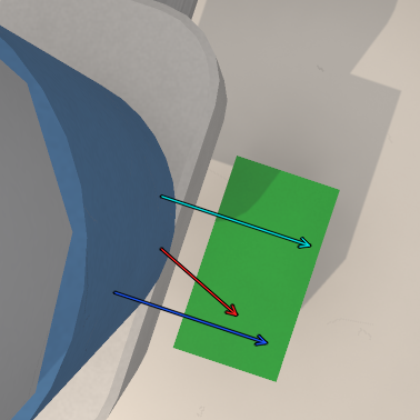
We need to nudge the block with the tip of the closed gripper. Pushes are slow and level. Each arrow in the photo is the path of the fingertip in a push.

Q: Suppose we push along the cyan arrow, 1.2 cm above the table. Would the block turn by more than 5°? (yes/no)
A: yes

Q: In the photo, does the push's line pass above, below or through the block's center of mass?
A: Above it

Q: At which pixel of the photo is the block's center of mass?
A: (256, 258)

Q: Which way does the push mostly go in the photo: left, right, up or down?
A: right
